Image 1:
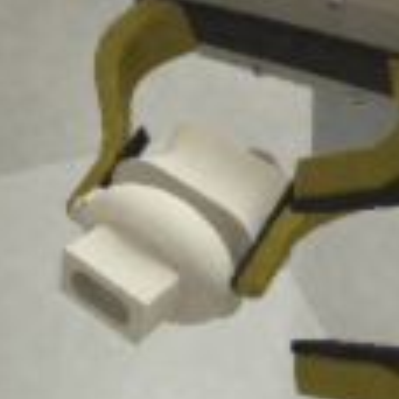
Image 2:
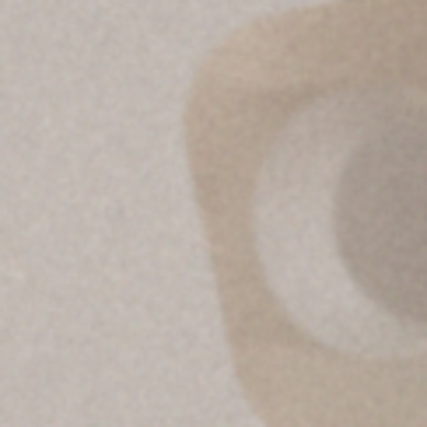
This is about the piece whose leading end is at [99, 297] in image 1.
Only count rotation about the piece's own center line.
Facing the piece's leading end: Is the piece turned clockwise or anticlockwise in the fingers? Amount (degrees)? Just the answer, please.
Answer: Clockwise, 13°
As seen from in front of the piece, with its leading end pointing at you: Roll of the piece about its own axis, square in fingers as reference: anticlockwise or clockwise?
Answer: Clockwise
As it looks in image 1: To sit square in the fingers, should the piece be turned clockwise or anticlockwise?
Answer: Anticlockwise
